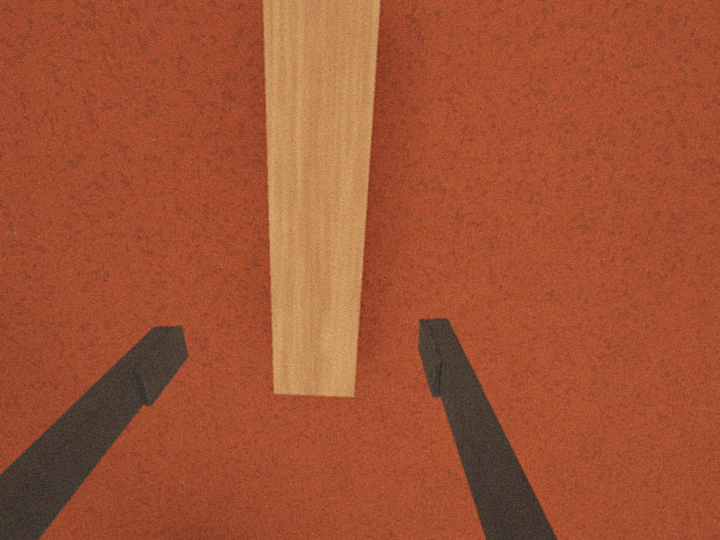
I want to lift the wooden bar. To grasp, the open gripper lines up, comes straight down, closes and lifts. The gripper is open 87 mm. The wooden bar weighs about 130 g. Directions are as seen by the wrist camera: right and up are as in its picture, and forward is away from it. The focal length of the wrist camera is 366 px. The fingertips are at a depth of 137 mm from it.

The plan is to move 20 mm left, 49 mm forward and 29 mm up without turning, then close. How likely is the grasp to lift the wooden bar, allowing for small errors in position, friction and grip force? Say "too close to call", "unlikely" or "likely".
too close to call

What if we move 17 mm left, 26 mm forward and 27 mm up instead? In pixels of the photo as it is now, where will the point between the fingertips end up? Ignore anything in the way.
(273, 265)

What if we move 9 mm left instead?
(277, 337)

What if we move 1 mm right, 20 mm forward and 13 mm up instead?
(311, 299)
